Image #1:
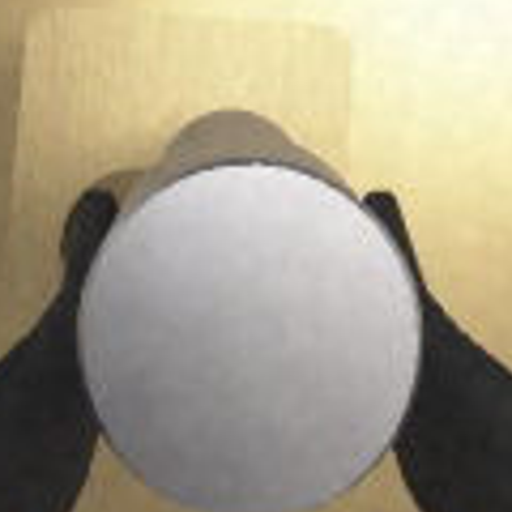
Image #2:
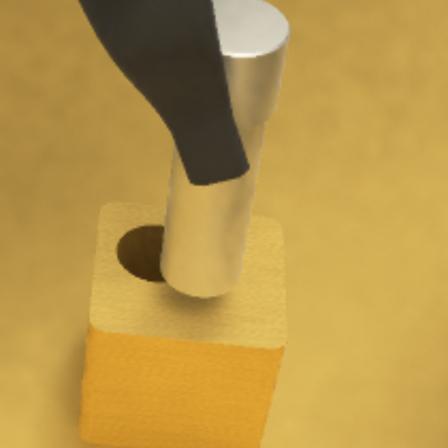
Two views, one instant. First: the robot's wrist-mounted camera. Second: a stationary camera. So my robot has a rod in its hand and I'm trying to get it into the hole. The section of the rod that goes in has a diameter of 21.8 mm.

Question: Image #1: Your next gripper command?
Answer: Shift the rod 14.3 mm left and 10.2 mm down in the image. Then guide it straight in.
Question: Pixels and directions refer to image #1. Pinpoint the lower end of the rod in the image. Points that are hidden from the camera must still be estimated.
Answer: (231, 184)
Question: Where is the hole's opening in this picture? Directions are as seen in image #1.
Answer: (136, 247)
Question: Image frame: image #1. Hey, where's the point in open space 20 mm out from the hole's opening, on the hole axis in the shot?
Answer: (127, 273)
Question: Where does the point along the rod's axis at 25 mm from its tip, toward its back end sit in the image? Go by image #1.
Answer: (234, 213)
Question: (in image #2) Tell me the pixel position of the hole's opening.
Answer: (157, 253)
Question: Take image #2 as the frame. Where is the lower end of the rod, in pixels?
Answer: (200, 268)
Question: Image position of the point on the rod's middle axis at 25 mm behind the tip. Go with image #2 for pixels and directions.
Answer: (210, 198)
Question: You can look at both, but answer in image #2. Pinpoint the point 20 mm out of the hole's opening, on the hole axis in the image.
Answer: (165, 200)
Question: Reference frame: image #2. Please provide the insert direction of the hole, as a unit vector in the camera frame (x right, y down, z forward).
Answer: [-0.07, 0.73, 0.68]
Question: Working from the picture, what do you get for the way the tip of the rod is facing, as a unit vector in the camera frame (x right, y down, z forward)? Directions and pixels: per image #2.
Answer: [-0.05, 0.73, 0.68]
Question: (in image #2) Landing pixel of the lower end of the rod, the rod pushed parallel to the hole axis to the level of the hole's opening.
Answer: (196, 291)
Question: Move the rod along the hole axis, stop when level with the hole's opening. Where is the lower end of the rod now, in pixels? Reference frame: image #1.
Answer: (230, 178)
